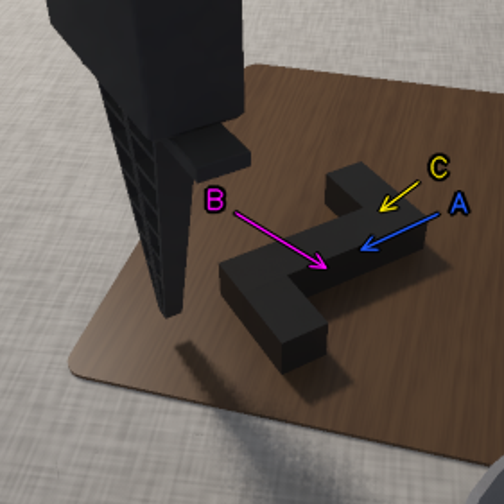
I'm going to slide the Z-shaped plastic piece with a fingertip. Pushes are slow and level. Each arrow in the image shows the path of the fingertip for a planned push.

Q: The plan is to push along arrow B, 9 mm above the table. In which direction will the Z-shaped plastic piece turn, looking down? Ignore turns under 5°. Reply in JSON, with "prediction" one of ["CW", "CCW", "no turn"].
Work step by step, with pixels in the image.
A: The push goes from [235, 213] to [325, 267].
In the image, it goes mostly right.
The center of mass is at [326, 255].
The push's line passes below the center of mass.
Pushing right, below the center of mass, turns it counterclockwise.
Answer: {"prediction": "CCW"}
